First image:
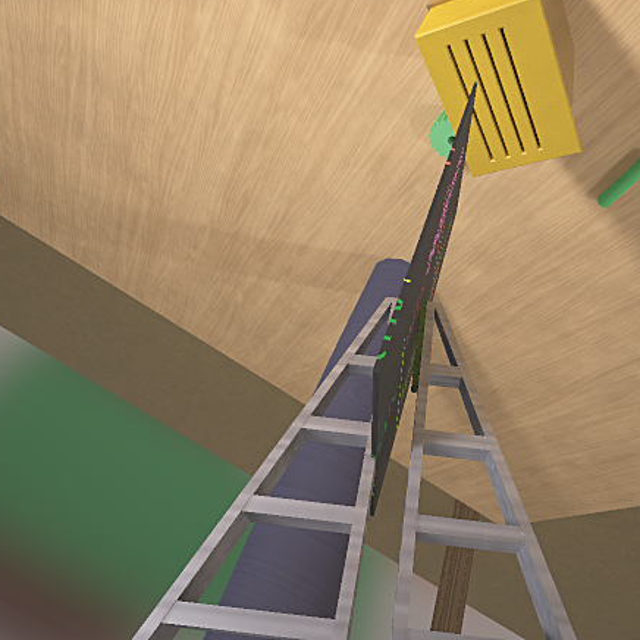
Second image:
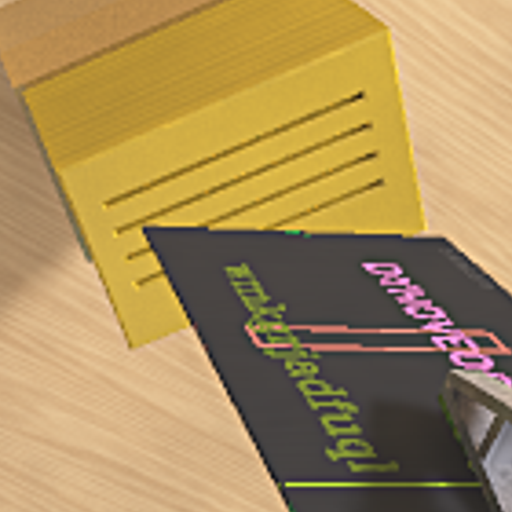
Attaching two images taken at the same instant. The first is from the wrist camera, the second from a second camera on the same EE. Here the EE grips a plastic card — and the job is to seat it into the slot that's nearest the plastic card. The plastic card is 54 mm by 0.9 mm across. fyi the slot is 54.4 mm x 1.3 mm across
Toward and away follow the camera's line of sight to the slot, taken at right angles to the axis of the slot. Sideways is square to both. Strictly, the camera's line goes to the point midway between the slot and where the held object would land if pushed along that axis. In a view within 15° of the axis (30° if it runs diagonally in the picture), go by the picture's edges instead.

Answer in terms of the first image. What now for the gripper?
Swing the plastic card's tail end 5° to the right and 3° nearer to the camera, pivoting on its leading end. Twist it 27° anticlockwise, as seen from its tail end. Then guide it straight in.
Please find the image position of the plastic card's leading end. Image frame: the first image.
(464, 152)
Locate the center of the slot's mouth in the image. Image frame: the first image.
(471, 107)
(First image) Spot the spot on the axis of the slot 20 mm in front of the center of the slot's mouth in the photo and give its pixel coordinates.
(468, 132)
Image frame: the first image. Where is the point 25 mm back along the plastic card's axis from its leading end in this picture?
(449, 203)
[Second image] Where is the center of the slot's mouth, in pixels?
(232, 152)
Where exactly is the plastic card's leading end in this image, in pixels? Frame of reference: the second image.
(294, 232)
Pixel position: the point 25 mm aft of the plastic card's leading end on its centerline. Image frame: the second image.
(350, 298)
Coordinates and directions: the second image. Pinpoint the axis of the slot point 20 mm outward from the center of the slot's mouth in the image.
(267, 197)
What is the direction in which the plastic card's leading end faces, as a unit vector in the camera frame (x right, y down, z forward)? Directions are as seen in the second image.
[-0.09, -0.48, 0.87]
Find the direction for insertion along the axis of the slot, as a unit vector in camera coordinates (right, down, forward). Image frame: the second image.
[-0.13, -0.55, 0.82]
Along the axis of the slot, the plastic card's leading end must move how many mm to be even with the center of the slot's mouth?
33.7 mm
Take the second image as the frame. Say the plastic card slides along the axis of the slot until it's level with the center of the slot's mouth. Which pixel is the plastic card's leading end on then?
(233, 151)
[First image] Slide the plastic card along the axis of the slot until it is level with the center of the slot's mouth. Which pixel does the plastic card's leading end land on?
(471, 106)
